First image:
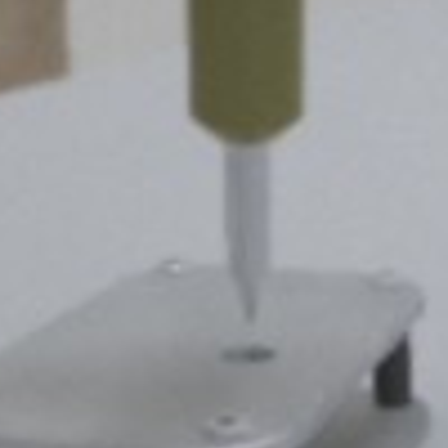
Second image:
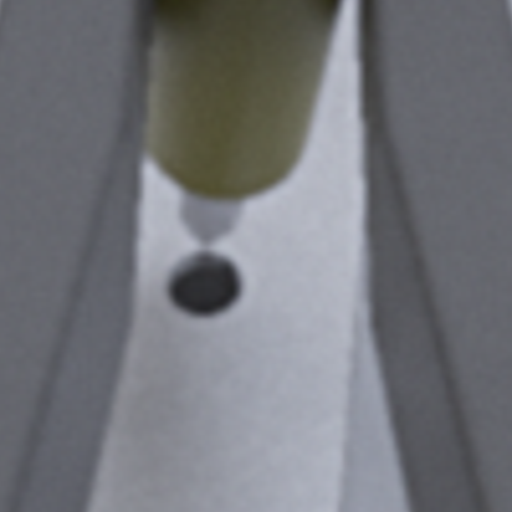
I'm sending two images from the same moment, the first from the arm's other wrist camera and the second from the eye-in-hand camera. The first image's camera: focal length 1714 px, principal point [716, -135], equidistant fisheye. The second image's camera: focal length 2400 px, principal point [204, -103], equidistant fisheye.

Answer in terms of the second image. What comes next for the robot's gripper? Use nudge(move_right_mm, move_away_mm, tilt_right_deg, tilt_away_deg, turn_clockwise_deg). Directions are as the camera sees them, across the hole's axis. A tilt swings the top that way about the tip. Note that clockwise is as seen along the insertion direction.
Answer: nudge(-0.1, -1.7, -4, 11, 0)
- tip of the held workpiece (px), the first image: [250, 321]
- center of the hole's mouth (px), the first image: [248, 355]
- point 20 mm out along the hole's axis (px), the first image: [238, 169]
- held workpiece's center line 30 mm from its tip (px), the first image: [245, 53]
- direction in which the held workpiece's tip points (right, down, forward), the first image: [-0.07, 0.98, 0.21]
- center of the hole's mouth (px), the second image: [204, 283]
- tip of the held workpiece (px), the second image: [204, 243]
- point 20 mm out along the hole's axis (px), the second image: [200, 140]
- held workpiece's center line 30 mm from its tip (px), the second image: [231, 84]
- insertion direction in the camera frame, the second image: [0.02, 0.64, 0.77]
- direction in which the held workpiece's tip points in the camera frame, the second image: [-0.06, 0.48, 0.87]
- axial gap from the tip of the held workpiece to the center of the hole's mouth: 3.3 mm
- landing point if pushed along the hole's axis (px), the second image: [205, 265]
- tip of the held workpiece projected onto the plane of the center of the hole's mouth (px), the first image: [252, 350]
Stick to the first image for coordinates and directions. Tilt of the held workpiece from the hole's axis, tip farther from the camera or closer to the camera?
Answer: farther
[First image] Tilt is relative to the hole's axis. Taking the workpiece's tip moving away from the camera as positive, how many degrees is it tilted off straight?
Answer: 12°
